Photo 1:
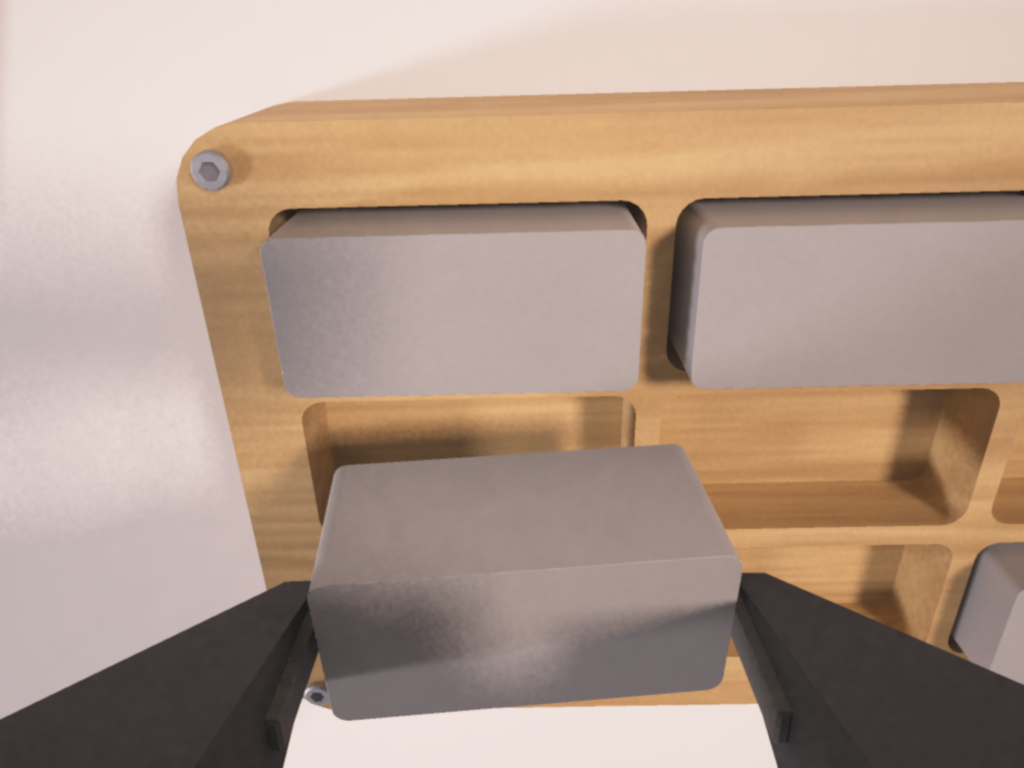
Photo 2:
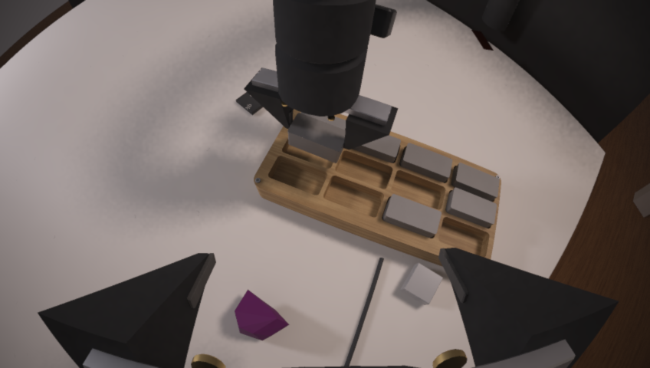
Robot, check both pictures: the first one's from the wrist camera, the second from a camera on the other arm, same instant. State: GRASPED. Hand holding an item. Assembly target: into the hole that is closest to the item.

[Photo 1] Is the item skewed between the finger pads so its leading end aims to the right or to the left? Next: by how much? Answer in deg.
Left, 5°
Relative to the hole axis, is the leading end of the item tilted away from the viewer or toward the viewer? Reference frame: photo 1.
Toward
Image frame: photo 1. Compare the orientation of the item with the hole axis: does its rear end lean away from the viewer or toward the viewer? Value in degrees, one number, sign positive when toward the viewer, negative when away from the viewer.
-2
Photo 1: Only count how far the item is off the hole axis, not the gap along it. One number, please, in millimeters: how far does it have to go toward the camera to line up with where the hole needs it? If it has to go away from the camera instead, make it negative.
-0.8 mm
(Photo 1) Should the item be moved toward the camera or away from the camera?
away from the camera
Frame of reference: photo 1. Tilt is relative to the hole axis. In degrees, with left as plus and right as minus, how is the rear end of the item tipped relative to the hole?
-5°
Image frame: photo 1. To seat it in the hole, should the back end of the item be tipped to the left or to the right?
left
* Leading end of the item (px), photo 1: (513, 518)
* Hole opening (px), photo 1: (471, 470)
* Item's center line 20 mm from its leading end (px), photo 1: (528, 630)
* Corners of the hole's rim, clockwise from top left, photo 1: (298, 402), (637, 395), (629, 531), (322, 537)
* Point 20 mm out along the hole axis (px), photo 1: (463, 554)
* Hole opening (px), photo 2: (310, 149)
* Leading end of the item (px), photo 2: (316, 144)
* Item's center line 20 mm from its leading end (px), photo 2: (318, 132)
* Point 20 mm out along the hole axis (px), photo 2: (309, 137)
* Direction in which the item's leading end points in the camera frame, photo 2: [-0.07, 0.37, 0.92]
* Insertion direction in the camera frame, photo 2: [-0.01, 0.44, 0.90]
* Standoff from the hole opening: 13.0 mm
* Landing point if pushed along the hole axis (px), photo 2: (316, 151)
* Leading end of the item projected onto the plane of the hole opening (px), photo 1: (513, 467)
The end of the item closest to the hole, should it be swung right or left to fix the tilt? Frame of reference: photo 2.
It should be swung right.
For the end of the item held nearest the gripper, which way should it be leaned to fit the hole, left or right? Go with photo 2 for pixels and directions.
left
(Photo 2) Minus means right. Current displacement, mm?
-6.1 mm
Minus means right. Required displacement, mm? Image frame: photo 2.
6.1 mm
